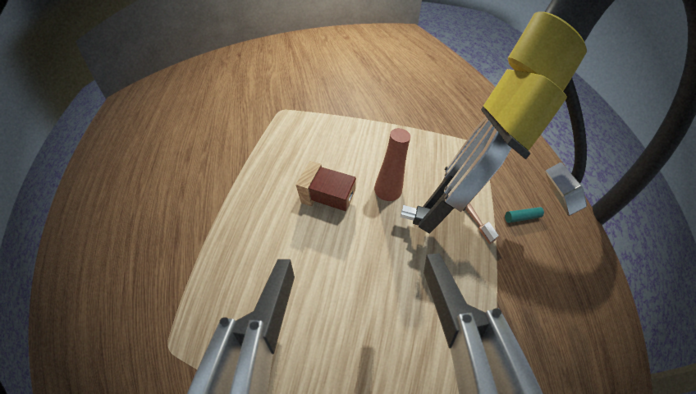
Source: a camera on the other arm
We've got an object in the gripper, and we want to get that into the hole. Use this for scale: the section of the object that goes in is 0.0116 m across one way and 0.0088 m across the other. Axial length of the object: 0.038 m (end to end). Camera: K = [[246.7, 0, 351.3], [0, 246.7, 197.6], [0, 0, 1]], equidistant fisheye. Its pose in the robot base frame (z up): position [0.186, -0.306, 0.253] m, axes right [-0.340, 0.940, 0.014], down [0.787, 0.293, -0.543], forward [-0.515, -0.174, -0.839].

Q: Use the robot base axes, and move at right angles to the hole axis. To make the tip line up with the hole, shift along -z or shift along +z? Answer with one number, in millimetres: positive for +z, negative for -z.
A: -4.9
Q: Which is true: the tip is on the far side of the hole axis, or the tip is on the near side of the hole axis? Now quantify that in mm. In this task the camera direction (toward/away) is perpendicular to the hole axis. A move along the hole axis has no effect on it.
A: Unclear from this view: probably between 13.0 mm to the near side and 13.0 mm to the far side. I'd look again from closer, or from another side.
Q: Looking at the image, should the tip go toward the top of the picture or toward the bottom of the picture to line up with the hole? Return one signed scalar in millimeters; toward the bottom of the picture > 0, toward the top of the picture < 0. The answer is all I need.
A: 0.8
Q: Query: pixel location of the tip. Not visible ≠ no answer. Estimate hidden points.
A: (401, 211)
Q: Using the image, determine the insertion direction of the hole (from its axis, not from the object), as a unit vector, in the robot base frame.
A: [0.00, -1.00, 0.00]
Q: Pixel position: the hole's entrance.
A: (350, 196)
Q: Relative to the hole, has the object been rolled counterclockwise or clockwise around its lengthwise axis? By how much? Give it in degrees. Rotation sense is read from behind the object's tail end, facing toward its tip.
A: Unclear from this view: somewhere between 32° clockwise and 11° counterclockwise. I'd look again from closer, or from another side.
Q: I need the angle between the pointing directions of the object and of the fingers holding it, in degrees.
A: 73°
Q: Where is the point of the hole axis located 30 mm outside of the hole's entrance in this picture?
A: (376, 204)
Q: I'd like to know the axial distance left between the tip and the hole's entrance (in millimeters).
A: 58.6 mm
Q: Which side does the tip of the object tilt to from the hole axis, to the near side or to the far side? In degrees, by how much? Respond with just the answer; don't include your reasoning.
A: Near side, 1°
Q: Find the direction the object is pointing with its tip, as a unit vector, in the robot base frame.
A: [0.05, -1.00, 0.00]
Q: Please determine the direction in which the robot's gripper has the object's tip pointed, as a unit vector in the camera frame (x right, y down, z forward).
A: [-0.96, -0.26, 0.15]
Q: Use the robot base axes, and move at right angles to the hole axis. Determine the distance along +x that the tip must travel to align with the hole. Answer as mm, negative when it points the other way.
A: -2.1
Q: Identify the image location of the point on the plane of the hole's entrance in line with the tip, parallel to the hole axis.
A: (350, 195)
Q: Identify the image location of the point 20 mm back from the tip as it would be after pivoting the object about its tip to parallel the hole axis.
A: (419, 216)
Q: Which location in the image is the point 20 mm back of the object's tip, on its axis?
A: (419, 215)
